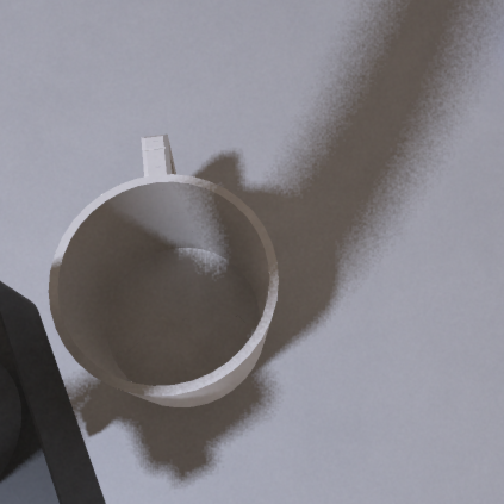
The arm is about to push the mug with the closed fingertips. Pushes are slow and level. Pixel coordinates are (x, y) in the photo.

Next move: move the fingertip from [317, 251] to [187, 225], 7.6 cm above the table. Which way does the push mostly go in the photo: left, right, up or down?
left

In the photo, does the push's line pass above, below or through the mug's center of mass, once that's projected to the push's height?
Above it

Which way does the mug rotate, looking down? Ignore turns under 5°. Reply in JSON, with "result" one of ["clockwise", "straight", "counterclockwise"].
{"result": "counterclockwise"}
